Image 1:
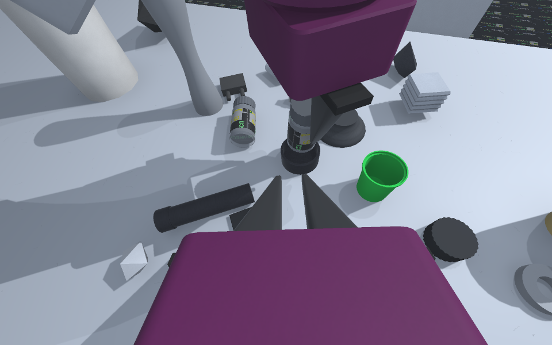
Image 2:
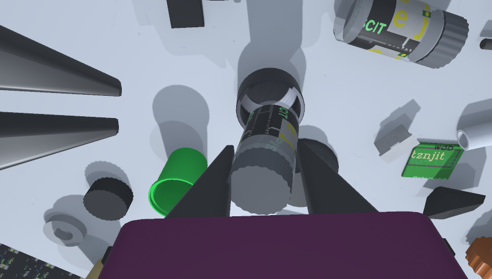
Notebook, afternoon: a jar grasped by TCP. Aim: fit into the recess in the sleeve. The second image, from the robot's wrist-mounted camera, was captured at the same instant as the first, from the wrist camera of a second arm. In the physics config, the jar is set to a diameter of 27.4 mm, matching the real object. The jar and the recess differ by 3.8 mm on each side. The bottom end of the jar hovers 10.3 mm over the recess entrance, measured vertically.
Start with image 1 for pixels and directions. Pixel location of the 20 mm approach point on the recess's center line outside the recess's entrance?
(300, 136)
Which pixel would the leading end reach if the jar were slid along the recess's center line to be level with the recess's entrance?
(300, 147)
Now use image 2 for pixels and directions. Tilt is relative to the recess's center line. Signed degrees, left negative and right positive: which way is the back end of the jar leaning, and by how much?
-9.8°
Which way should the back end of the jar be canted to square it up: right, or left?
It should be canted right.
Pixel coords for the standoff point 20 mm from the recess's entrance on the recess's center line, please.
(272, 128)
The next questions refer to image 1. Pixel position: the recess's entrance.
(300, 149)
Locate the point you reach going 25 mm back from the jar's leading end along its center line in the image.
(303, 126)
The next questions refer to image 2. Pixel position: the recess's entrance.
(270, 110)
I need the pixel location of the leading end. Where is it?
(274, 121)
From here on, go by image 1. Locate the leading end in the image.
(301, 141)
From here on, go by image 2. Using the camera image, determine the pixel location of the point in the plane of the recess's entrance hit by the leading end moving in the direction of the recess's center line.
(272, 112)
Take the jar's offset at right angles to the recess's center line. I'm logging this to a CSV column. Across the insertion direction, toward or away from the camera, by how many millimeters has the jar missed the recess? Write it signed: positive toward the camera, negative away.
-1.5
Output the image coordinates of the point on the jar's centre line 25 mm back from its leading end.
(268, 147)
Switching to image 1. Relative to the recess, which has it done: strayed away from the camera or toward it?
away
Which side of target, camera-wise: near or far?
Far.
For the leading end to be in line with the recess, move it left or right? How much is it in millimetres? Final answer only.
left, 0.6 mm
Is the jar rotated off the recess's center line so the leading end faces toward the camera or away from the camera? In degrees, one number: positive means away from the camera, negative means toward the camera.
8.8
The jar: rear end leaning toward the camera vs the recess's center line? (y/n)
yes
